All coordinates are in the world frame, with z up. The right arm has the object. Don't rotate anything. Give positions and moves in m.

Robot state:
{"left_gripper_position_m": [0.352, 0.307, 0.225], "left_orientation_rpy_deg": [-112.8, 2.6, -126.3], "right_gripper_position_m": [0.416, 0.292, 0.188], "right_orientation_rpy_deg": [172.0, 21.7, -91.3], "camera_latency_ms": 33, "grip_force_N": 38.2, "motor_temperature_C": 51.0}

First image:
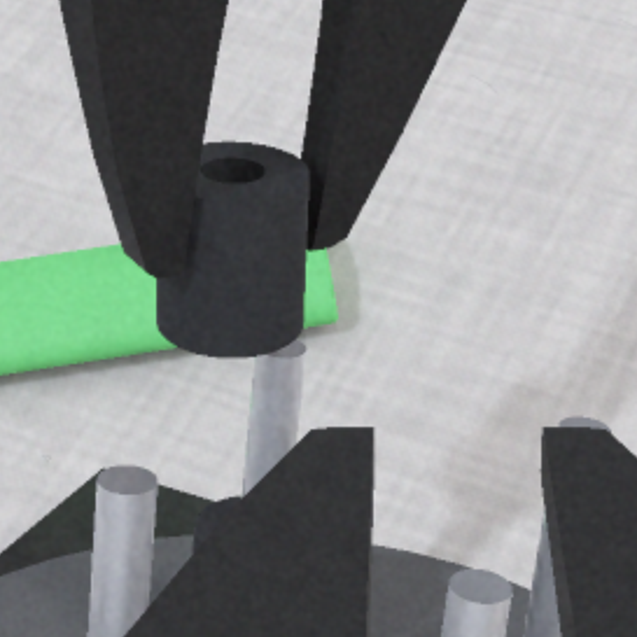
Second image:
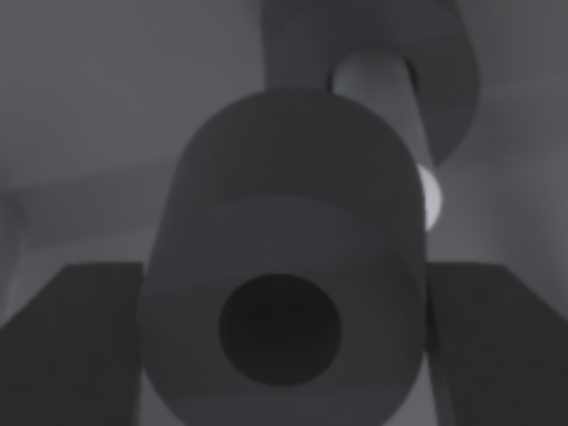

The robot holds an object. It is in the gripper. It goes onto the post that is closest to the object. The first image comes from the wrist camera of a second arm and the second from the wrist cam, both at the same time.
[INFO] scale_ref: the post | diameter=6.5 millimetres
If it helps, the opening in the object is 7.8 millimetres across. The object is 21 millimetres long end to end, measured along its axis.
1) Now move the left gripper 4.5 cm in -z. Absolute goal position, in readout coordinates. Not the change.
[0.352, 0.307, 0.180]

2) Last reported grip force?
38.2 N
